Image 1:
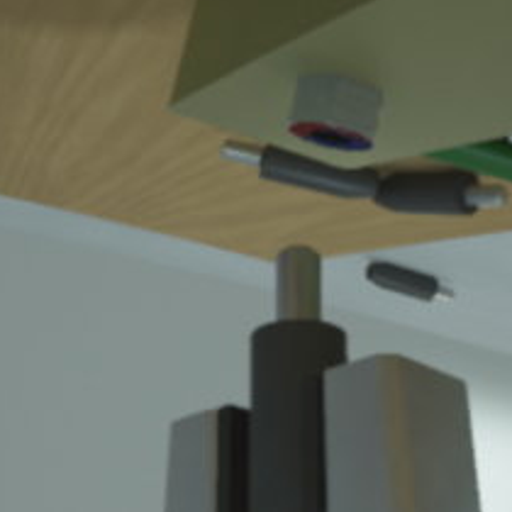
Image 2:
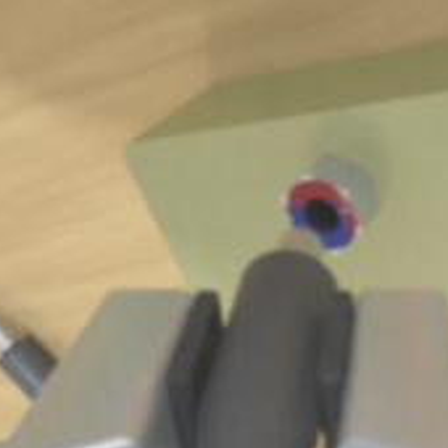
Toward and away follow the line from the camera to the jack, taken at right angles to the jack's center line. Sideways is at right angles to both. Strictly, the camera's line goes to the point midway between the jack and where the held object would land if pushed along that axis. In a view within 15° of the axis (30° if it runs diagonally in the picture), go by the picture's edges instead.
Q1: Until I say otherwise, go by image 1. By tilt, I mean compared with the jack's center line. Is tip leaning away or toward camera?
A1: away
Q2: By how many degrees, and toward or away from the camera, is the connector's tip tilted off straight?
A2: 18 degrees, away from the camera.
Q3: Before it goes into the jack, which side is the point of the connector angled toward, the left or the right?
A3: It's angled toward the left.
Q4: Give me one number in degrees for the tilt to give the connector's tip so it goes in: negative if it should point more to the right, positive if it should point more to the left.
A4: -12°
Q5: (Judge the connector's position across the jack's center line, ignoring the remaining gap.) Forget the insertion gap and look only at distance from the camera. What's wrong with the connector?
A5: Too close to the camera.
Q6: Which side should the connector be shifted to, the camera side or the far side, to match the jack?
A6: The far side, 9.5 mm.
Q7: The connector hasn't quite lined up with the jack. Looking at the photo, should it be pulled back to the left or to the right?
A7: It should be pulled back to the right.
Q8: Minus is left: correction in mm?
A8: 0.8 mm
